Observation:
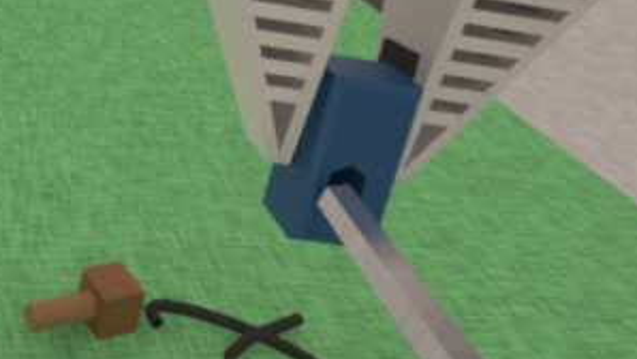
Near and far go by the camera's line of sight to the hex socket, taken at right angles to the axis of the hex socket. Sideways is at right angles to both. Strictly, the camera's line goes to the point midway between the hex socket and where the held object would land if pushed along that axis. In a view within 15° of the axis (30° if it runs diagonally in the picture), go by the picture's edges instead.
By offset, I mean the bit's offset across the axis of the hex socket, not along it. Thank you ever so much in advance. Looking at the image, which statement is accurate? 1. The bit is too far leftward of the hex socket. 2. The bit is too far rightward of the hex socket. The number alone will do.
1

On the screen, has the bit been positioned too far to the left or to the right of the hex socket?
It has been positioned too far to the left.

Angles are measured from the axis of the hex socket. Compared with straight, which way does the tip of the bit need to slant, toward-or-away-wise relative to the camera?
Toward the camera

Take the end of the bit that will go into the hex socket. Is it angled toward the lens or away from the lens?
Away from the lens

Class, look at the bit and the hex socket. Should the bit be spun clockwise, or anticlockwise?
anticlockwise

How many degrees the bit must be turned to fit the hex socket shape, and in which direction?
14° counterclockwise

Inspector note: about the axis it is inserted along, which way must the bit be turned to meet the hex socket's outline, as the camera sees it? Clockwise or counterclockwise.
counterclockwise

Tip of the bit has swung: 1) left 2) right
2
